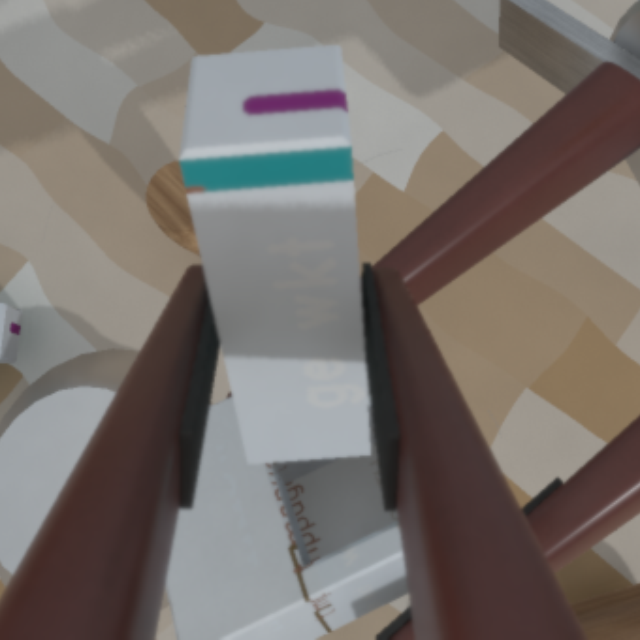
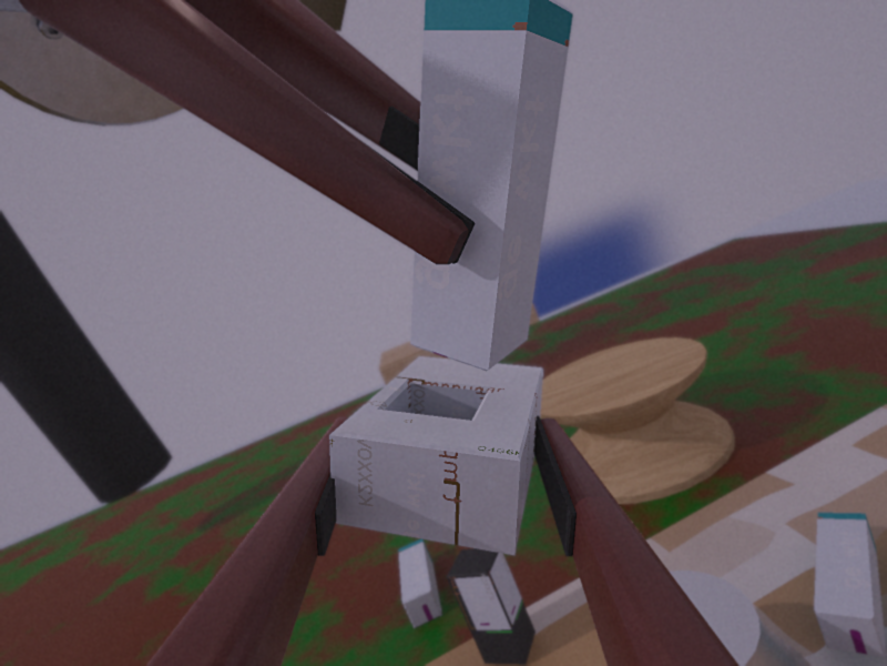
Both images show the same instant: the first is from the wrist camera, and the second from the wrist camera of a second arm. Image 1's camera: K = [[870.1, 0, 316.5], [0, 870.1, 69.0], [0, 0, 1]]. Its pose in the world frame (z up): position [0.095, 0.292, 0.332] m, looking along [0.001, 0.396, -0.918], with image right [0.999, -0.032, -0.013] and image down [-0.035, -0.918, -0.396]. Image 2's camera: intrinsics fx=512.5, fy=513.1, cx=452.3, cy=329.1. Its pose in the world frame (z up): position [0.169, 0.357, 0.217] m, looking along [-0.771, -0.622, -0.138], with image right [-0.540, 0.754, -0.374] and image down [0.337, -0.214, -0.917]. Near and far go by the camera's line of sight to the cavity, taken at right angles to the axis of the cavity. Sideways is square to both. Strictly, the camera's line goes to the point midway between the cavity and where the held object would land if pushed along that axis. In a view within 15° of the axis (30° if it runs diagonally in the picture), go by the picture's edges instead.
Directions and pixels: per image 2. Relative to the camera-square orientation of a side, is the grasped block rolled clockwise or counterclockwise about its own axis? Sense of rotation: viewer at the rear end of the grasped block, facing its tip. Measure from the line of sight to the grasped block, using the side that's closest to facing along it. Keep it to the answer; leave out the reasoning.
clockwise
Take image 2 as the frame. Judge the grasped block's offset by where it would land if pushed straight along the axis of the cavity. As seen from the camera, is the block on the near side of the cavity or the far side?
near
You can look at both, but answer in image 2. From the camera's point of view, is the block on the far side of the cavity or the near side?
The near side
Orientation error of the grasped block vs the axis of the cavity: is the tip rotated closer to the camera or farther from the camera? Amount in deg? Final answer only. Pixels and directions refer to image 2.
farther, 10.0°
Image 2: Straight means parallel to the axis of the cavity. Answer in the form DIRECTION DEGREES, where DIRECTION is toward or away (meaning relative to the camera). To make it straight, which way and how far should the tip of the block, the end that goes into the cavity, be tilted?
toward 10.0
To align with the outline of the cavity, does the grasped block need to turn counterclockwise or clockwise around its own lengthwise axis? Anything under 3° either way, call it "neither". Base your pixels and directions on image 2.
counterclockwise
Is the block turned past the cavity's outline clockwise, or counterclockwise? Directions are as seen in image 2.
clockwise
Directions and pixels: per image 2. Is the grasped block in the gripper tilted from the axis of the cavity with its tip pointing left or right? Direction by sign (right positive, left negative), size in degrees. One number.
-2.8
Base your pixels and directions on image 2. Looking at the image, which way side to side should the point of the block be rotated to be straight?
Right
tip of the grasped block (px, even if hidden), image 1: (307, 406)
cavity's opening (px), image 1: (337, 478)
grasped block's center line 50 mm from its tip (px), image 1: (272, 145)
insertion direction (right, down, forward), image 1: [0.19, 0.69, 0.69]
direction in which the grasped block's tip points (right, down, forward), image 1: [0.07, 0.80, 0.60]
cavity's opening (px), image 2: (437, 397)
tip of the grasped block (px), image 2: (470, 345)
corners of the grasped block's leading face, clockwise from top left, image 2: (415, 347), (456, 323), (522, 343), (486, 371)
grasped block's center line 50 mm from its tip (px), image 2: (497, 53)
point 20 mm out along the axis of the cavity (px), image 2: (439, 299)
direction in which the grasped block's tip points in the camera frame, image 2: [-0.07, 0.92, 0.39]
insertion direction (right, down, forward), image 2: [-0.02, 0.97, 0.23]
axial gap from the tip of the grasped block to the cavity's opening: 11.5 mm
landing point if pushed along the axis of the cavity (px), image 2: (468, 401)
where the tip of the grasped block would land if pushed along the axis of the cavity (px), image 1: (322, 438)
